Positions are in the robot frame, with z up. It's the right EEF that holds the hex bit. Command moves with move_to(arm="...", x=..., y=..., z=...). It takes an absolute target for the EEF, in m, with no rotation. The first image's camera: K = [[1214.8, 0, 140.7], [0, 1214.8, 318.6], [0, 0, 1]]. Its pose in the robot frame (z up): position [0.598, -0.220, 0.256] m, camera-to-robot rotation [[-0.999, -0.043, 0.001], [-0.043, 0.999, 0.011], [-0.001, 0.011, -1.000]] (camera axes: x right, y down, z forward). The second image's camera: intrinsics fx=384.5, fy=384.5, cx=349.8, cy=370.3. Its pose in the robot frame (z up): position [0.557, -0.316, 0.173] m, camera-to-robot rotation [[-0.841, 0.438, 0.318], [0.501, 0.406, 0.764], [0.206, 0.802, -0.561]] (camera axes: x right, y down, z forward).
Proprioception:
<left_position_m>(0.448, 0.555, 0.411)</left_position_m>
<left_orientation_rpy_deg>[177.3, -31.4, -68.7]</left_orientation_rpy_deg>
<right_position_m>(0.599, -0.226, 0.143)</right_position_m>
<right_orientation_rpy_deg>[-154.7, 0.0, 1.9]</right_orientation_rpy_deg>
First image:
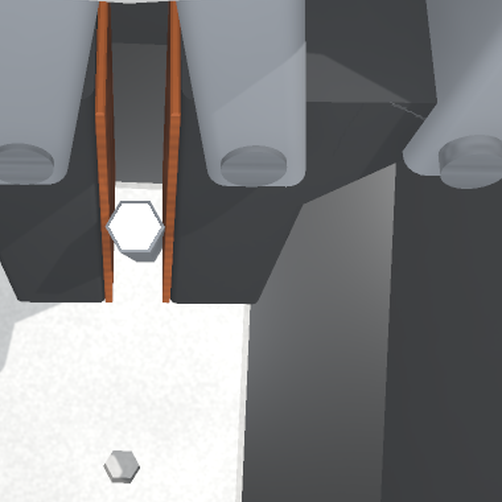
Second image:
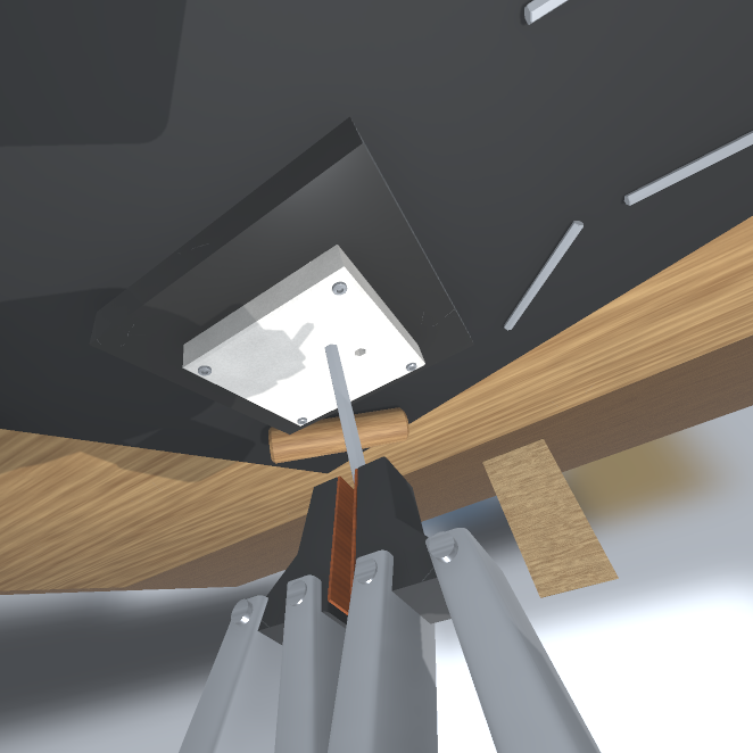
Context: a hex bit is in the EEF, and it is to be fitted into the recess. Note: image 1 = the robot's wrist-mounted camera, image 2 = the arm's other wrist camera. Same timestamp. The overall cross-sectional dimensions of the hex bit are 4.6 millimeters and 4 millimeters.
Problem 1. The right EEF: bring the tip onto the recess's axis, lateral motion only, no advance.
move_to(arm="right", x=0.601, y=-0.195, z=0.143)
